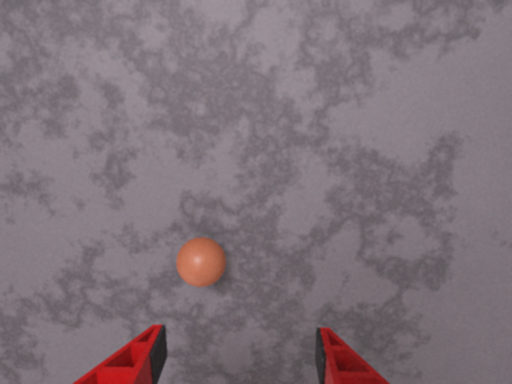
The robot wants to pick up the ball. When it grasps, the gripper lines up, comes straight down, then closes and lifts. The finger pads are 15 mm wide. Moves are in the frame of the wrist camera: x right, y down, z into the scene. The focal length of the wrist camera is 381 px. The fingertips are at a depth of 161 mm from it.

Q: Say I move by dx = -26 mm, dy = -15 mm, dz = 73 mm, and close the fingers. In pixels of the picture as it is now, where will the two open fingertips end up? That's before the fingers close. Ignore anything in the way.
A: (153, 269) and (255, 271)

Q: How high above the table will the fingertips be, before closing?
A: 15 mm

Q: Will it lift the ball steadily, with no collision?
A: Yes
